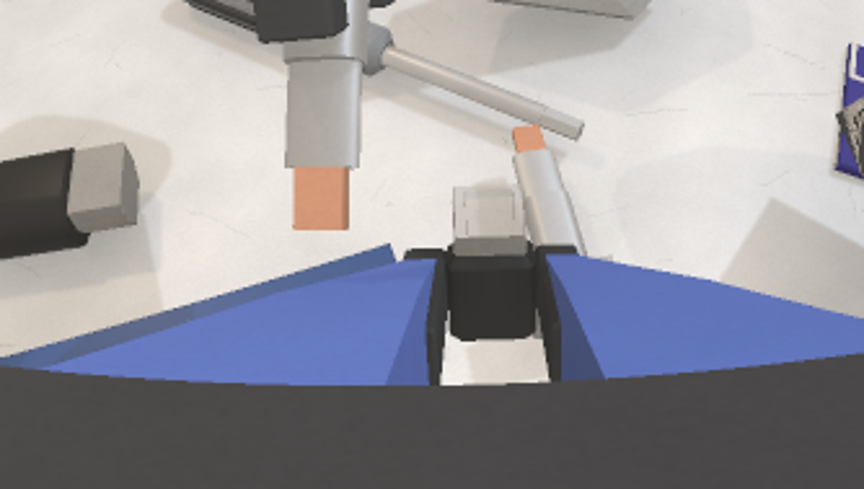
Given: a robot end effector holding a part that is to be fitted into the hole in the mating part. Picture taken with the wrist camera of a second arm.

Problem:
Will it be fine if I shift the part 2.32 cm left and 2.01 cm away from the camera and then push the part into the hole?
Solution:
No. That move goes the wrong way. Tilt the part's back end 4° left and 23° toward the camera, pivoting on its tip. Roll it 7° counterclockwise, as seen from its back end. Shift the part 2.32 cm right and 2.01 cm away from the camera. Then push it straight in.
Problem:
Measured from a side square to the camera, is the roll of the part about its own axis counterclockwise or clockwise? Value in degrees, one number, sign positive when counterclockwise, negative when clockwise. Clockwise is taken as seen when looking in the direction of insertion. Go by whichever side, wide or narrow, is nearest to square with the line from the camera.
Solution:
-19
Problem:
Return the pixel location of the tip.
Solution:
[320, 230]
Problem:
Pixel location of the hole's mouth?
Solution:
[488, 193]
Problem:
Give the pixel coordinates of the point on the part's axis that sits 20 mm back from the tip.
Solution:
[324, 71]
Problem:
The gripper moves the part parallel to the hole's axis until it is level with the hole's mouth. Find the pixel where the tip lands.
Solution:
[324, 261]
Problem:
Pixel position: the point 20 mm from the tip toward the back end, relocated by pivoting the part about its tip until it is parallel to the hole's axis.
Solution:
[304, 72]
